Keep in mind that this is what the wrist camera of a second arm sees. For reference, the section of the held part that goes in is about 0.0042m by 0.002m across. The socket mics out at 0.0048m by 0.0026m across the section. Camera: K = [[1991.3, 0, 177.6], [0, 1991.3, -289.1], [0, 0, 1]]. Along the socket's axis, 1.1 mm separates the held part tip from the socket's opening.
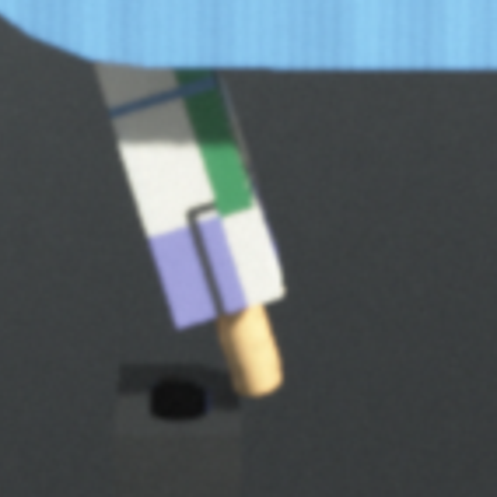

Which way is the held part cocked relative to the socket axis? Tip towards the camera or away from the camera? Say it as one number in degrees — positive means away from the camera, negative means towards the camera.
-2
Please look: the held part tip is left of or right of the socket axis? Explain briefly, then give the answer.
Tip at (258, 377), socket at (178, 397)
Gap along the axis ≈ 1.1 mm
Pushed straight in, it lands at (258, 400)
Its miss has a component of 80.1 px right
Scale that way ≈ 21.97 px/mm
Offset = 80.1 / 21.97 = 3.6 mm
Final answer: Right
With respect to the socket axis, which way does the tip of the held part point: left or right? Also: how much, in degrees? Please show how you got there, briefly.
Tip at (258, 377)
10 mm back along its center line: (192, 169)
If it were straight, that would be at (258, 161)
The difference has a component of 66.2 px left
At about 22.16 px/mm, that's 66.2 / 22.16 = 3.0 mm
Its back end leans asin(3.0 / 10) = 17° that way, so its tip points right
Final answer: Right, 17°
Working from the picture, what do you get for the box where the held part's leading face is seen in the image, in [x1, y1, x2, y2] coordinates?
[236, 358, 280, 397]
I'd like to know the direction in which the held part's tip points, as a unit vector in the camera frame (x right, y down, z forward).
[0.30, 0.95, 0.04]
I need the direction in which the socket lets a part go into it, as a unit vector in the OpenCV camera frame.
[0.00, 1.00, 0.07]
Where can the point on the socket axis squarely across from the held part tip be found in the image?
(178, 374)
